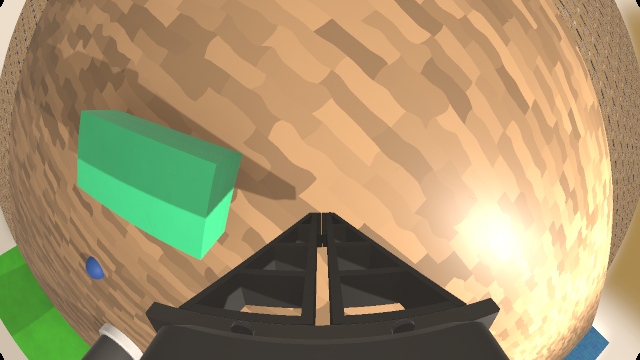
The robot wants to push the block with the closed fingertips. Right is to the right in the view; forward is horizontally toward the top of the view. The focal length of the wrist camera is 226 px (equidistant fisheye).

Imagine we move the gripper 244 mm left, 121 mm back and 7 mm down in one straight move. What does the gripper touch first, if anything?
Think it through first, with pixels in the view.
Path of the gripper's tip: [321, 218] to [114, 296]
Height above the table: 15 mm to 8 mm
Nothing is in the way.
Answer: Nothing
